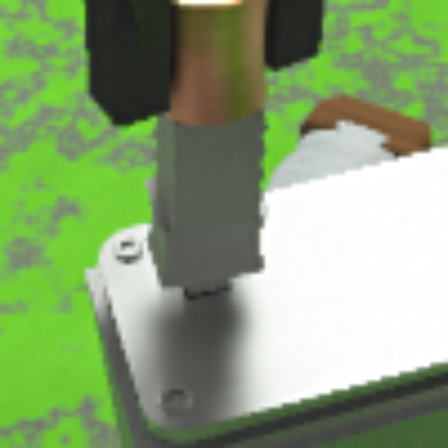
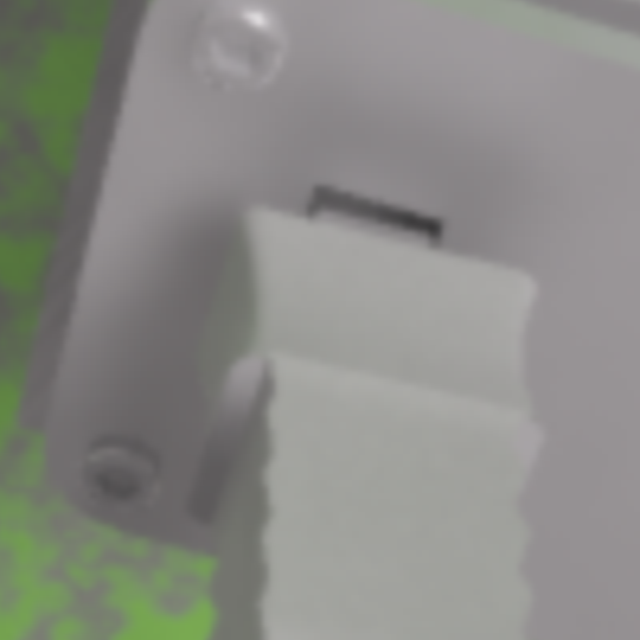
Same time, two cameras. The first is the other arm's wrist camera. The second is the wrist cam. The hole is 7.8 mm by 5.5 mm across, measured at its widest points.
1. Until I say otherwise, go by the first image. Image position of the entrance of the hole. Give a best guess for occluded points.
x=205, y=282
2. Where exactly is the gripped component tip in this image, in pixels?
x=204, y=281
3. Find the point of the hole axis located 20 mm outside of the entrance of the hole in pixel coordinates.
x=195, y=201
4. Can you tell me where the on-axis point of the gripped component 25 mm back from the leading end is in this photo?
x=207, y=175
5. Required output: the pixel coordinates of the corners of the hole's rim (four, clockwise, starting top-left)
x=178, y=276, x=223, y=265, x=231, y=288, x=186, y=300
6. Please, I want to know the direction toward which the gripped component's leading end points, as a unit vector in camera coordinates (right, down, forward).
[-0.02, 0.72, 0.69]
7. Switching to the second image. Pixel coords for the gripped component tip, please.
x=363, y=251
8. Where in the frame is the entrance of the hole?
x=368, y=240
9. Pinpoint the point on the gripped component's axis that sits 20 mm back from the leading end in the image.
x=363, y=470
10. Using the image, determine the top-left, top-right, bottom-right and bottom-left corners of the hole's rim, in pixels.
x=317, y=185, x=442, y=222, x=417, y=294, x=294, y=258
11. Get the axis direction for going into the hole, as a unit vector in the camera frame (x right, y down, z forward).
[0.09, -0.74, 0.66]
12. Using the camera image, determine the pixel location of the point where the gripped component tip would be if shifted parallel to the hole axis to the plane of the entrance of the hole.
x=364, y=244
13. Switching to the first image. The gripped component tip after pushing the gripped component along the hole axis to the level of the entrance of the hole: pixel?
x=205, y=284
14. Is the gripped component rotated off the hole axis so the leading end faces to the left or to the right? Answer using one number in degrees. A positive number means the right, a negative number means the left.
-5.6
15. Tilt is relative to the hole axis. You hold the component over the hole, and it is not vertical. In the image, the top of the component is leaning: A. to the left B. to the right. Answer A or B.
B
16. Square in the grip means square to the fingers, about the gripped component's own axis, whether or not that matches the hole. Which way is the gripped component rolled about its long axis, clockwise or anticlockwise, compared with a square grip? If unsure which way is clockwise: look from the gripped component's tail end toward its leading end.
Clockwise
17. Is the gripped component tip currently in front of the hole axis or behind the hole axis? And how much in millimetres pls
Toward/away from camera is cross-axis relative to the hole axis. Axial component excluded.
0.4 mm in front
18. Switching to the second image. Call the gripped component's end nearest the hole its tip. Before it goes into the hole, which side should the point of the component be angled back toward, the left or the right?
It should be angled back toward the right.
